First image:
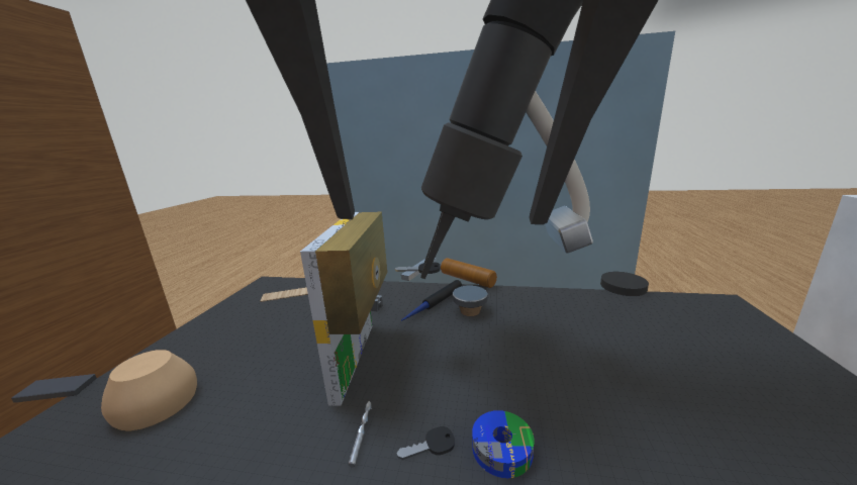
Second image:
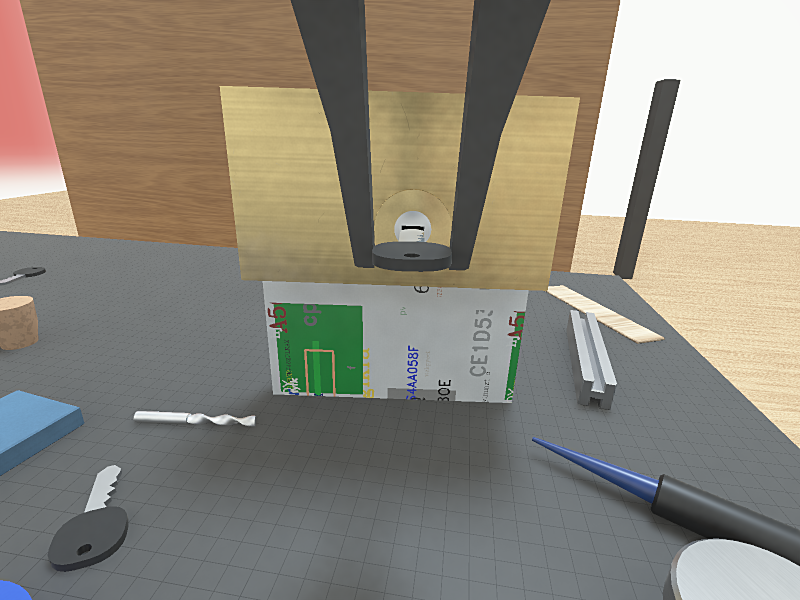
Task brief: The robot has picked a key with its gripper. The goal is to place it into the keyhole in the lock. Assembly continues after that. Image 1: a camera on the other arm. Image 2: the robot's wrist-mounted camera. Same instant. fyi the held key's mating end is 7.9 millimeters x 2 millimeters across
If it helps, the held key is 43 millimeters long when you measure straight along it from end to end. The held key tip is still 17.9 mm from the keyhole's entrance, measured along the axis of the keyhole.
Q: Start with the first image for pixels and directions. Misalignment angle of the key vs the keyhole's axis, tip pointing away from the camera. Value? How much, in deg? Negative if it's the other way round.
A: 1
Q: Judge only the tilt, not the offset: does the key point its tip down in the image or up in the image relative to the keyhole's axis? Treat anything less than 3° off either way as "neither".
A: neither
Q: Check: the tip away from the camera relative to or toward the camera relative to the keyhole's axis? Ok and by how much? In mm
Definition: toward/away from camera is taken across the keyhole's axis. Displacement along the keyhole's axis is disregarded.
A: Toward, 2 mm
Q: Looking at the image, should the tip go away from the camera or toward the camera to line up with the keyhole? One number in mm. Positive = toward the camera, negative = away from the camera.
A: -2
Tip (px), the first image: (395, 269)
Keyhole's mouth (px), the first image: (376, 272)
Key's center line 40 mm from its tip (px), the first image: (437, 267)
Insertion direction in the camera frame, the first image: [-1.00, 0.03, 0.06]
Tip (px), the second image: (412, 232)
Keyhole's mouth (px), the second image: (412, 229)
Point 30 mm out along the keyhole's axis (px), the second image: (413, 249)
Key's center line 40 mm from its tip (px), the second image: (411, 262)
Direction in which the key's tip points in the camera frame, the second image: [0.03, -0.34, 0.94]
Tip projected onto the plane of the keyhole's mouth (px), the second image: (412, 221)
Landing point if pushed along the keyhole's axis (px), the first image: (376, 269)
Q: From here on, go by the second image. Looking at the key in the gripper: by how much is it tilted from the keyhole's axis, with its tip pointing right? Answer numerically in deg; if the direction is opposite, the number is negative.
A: 1
